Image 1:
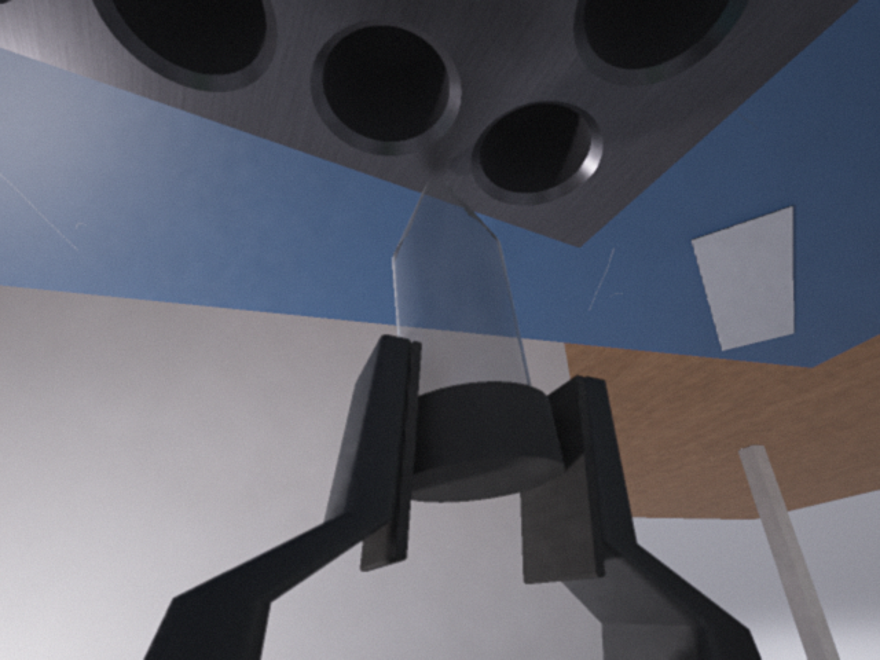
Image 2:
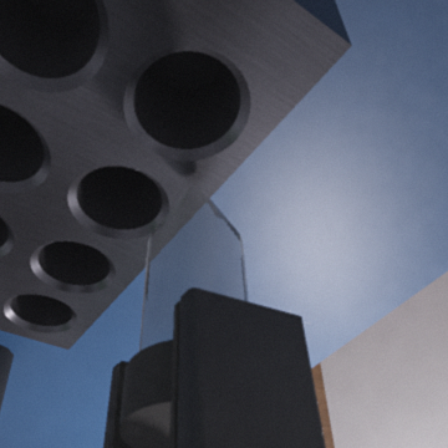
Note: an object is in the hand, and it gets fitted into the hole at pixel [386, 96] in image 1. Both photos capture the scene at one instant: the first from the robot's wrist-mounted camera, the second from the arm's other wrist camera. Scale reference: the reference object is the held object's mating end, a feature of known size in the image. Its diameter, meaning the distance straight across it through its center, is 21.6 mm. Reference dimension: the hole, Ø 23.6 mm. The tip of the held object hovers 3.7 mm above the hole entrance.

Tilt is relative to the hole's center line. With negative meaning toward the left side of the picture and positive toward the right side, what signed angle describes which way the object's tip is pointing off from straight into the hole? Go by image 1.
-5°

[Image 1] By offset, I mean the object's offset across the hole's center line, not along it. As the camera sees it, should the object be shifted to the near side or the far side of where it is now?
the near side
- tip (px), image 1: x=437, y=188
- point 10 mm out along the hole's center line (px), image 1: x=385, y=132
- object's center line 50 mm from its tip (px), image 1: x=468, y=405
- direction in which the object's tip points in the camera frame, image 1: [-0.11, -0.86, 0.50]
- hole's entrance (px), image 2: x=118, y=205
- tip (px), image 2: x=194, y=195
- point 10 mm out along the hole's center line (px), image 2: x=115, y=232
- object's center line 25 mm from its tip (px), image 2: x=195, y=268
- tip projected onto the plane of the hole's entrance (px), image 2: x=194, y=185
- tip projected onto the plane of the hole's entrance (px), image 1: x=436, y=176

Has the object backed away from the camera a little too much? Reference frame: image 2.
No

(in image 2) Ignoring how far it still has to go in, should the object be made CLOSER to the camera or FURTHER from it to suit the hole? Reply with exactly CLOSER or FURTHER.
FURTHER
